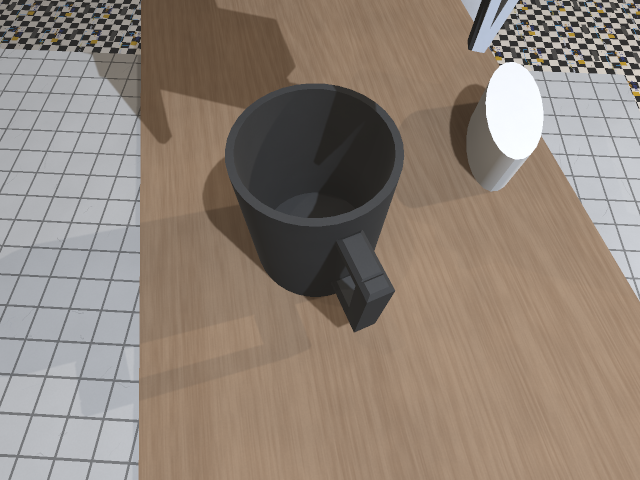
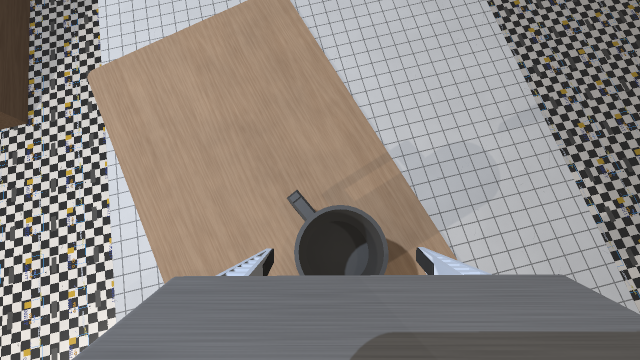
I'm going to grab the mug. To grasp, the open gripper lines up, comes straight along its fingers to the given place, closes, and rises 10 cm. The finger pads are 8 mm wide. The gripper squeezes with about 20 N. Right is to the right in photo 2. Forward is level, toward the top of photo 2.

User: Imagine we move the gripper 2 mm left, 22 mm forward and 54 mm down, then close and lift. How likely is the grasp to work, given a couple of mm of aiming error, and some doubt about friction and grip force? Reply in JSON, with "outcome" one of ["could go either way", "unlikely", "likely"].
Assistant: {"outcome": "could go either way"}

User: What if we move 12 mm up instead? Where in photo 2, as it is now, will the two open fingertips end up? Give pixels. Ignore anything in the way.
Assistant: (270, 255) and (422, 254)

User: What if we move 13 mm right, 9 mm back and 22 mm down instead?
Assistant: (299, 269) and (427, 268)

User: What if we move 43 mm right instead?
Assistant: (346, 255) and (490, 254)

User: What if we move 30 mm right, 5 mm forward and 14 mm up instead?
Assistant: (324, 245) and (479, 244)
